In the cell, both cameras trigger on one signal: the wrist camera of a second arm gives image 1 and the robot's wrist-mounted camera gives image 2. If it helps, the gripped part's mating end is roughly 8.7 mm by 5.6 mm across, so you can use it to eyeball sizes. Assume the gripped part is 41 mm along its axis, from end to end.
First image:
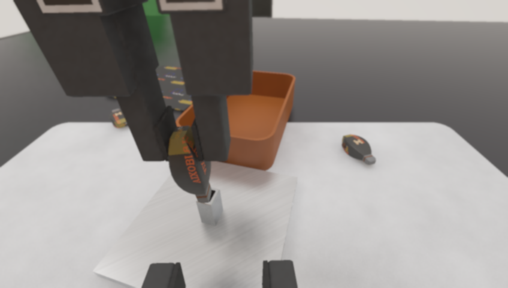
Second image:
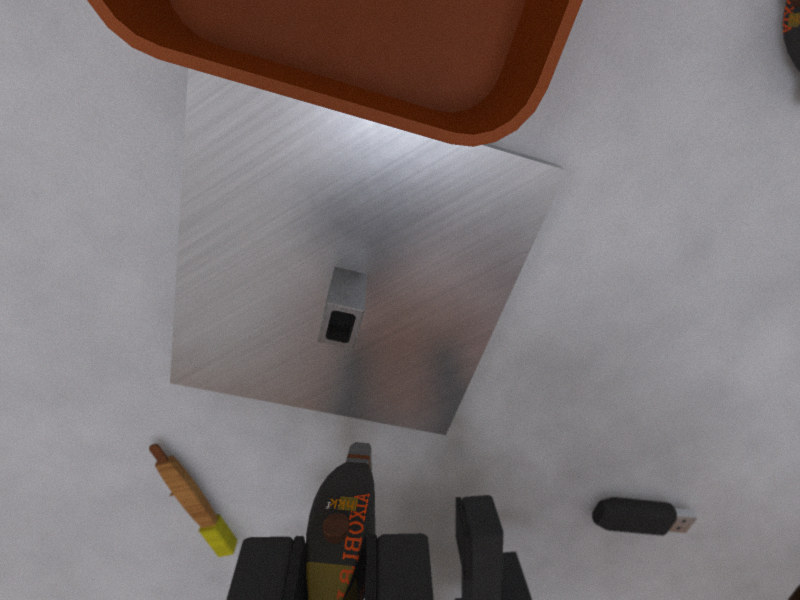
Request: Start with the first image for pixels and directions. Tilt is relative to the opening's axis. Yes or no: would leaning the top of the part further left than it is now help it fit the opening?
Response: no
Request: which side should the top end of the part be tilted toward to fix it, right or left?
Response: right
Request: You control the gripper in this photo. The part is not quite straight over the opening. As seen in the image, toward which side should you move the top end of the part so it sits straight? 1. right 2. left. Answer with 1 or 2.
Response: 1
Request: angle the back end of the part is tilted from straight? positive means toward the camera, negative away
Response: -4.0°
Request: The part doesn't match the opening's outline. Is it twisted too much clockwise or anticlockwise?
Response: anticlockwise
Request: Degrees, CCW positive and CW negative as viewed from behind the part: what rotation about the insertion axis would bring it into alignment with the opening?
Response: -15.3°
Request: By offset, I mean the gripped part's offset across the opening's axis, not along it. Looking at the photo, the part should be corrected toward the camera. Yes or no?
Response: No
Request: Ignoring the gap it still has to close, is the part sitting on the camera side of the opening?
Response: Yes
